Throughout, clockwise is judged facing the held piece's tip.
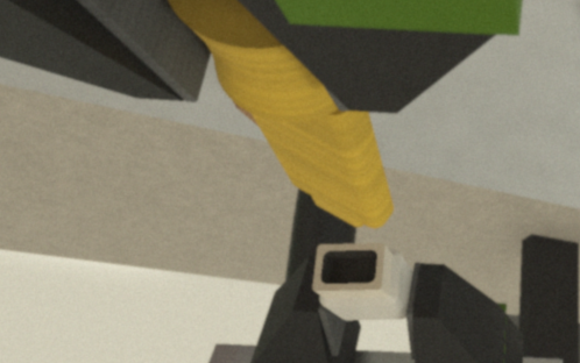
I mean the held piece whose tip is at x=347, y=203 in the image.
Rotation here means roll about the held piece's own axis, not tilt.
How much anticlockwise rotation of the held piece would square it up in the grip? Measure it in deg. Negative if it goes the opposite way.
-23.9

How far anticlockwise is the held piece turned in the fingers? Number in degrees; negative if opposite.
23.9
